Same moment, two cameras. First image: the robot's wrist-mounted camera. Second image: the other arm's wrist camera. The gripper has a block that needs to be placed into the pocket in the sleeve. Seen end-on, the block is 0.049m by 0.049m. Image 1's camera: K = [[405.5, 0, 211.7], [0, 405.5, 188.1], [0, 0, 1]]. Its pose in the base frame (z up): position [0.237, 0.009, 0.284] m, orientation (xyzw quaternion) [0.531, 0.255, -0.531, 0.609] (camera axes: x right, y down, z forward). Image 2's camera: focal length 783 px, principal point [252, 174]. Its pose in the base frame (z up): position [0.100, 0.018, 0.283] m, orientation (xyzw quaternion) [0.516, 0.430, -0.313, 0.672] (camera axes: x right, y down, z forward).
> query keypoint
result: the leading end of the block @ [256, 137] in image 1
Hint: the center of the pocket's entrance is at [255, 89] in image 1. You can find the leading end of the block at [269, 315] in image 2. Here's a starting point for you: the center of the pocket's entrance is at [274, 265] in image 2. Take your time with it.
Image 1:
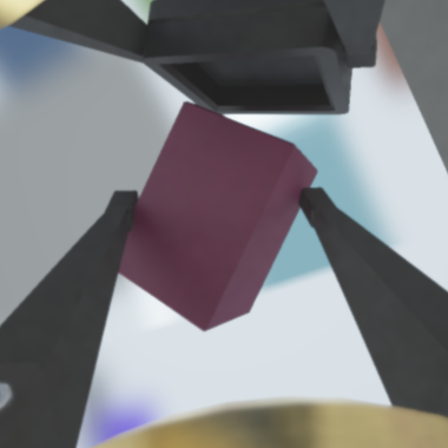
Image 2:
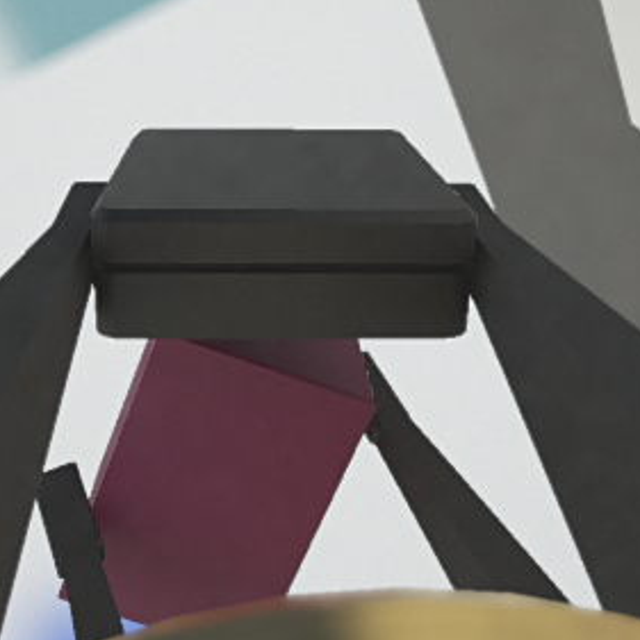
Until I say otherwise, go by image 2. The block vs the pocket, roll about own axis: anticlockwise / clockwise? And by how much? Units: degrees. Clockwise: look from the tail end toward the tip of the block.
anticlockwise, 2°
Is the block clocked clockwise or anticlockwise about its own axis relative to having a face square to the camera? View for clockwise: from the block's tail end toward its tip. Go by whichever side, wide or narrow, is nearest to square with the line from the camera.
clockwise
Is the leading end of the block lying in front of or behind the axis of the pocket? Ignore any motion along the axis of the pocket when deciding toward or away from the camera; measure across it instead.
behind
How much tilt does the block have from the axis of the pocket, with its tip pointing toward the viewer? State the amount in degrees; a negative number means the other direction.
-1
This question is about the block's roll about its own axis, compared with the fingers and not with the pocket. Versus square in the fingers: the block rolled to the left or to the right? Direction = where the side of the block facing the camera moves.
left
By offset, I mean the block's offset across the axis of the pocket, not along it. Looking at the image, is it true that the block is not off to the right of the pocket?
Yes
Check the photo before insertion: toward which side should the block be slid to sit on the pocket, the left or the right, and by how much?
The right, 1 mm
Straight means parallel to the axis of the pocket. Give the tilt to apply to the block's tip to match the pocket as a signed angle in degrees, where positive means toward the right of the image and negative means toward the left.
-20°
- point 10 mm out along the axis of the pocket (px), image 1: [252, 113]
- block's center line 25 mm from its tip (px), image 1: [231, 190]
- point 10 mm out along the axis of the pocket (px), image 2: [273, 306]
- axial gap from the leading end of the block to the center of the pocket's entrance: 17 mm
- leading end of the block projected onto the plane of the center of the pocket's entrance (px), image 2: [270, 249]
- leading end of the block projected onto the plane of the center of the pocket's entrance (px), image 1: [260, 97]
